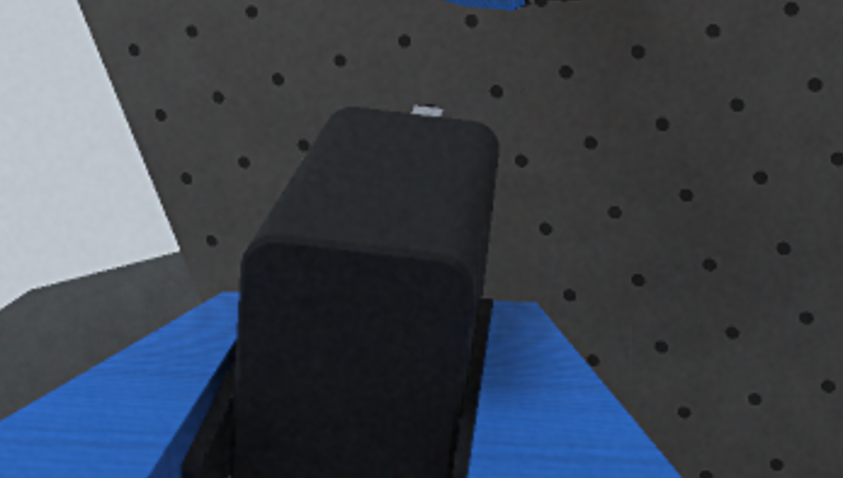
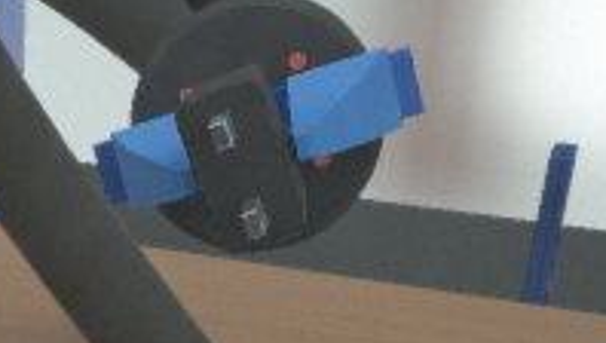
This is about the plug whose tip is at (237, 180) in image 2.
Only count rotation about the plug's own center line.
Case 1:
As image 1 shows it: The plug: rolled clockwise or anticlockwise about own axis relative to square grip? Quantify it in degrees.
5 degrees clockwise

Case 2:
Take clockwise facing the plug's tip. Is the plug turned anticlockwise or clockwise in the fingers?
Anticlockwise

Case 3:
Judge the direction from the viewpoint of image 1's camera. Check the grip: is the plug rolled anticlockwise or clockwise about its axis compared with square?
Clockwise
